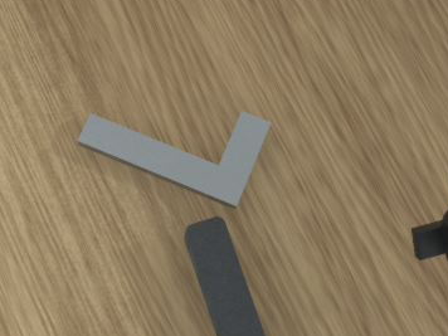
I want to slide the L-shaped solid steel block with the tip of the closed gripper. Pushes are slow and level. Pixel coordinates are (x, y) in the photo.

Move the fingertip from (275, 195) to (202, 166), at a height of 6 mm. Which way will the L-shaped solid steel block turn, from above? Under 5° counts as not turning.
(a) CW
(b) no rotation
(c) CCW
b
